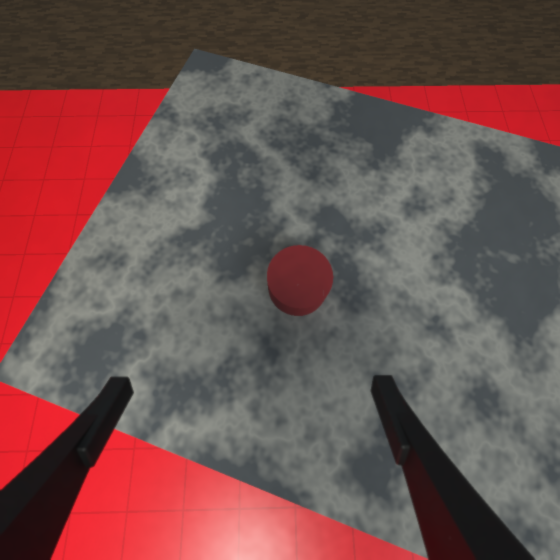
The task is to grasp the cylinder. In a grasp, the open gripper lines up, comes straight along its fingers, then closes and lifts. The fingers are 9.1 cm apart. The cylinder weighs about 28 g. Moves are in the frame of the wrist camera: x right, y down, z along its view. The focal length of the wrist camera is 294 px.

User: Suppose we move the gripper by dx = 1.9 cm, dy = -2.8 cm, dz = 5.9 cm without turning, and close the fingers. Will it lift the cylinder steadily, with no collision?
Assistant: No.

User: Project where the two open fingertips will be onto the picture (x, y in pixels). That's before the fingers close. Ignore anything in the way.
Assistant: (216, 300) and (373, 299)

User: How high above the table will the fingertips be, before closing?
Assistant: 2.6 cm
